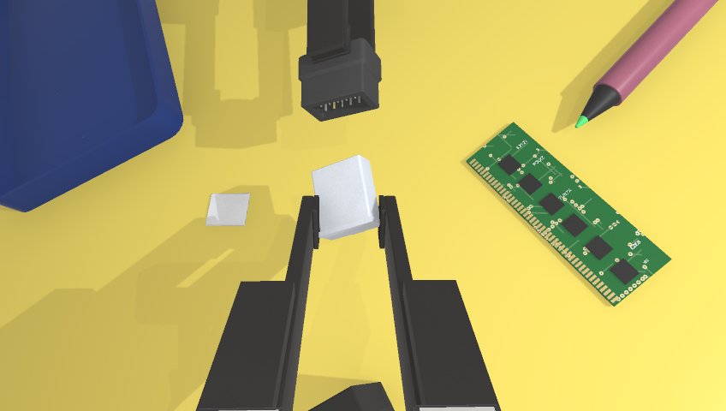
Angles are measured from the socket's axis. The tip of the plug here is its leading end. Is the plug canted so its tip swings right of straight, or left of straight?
Left

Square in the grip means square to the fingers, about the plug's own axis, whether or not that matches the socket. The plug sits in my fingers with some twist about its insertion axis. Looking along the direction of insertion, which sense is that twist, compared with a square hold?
Counterclockwise

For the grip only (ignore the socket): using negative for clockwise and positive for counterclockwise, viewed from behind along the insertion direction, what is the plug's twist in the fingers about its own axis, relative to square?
28.4°

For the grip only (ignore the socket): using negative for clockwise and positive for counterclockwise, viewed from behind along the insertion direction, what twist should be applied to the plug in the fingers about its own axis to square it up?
-28.4°

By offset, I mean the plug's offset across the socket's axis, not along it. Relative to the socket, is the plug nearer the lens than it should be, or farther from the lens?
Farther

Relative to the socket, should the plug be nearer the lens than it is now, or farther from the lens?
Nearer
